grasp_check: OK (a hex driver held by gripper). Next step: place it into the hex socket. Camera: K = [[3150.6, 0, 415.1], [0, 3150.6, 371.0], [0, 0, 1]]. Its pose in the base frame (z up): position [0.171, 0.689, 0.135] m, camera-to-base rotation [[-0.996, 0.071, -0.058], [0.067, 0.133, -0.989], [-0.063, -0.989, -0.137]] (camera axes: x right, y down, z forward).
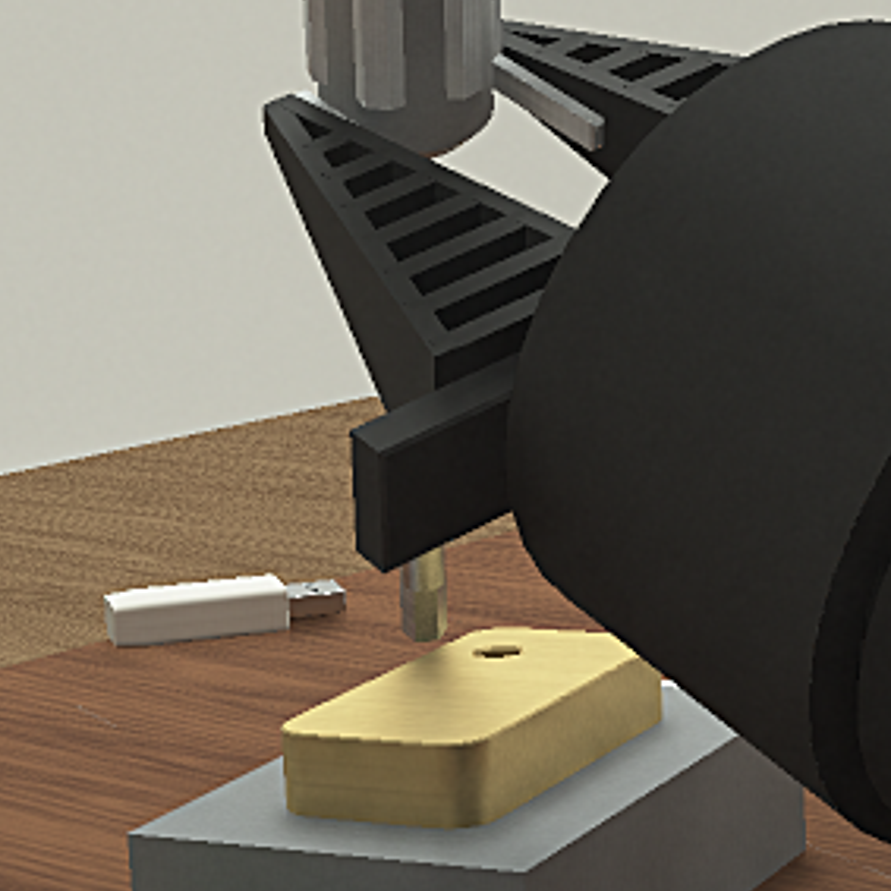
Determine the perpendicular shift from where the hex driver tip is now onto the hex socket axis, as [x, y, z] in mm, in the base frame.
[-9.7, 6.7, 0.0]
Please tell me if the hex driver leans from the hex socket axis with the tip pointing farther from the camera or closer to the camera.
Farther
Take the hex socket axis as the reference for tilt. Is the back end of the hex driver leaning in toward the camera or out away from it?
toward
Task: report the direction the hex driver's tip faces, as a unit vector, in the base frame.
[0.00, -0.46, -0.89]
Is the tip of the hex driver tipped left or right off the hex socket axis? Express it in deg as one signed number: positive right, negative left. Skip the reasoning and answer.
-2
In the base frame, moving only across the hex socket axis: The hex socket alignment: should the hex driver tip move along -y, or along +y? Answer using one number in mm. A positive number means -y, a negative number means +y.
-6.7
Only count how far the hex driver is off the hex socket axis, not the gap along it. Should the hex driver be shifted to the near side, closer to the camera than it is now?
Yes
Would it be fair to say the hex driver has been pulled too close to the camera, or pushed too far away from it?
pushed
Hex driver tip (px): (424, 630)
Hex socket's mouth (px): (497, 651)
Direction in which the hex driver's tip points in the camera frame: [0.03, 0.81, 0.58]
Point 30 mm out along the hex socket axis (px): (485, 442)
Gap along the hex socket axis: 2.3 mm
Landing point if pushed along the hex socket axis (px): (425, 646)
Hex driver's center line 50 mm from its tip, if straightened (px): (402, 284)
